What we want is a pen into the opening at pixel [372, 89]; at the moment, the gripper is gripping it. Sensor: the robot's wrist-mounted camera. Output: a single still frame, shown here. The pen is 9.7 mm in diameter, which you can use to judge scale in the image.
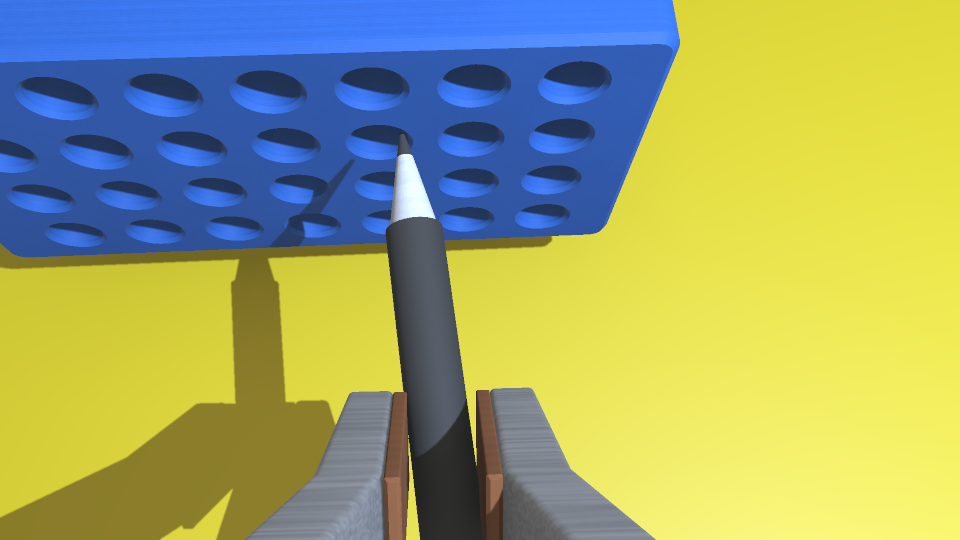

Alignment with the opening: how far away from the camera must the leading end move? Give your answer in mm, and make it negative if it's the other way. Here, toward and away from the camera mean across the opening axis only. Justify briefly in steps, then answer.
Leading end at (402, 135), opening at (372, 89)
Gap along the axis ≈ 6.8 mm
Pushed straight in, it lands at (400, 102)
Its miss has a component of 13.1 px further from the camera
Scale that way ≈ 3.22 px/mm
Offset = 13.1 / 3.22 = 4.1 mm
So: -4.1
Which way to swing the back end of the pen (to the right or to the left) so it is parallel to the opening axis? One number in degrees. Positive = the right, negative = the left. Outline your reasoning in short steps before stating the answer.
Leading end at (402, 135)
50 mm back along its center line: (437, 411)
If it were straight, that would be at (411, 413)
The difference has a component of 26.1 px to the right
At about 6.45 px/mm, that's 26.1 / 6.45 = 4.0 mm
Its back end leans asin(4.0 / 50) = 5° that way, so its leading end points to the left
So: -5
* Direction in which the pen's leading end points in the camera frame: [-0.14, -0.92, 0.37]
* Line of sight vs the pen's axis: 58°
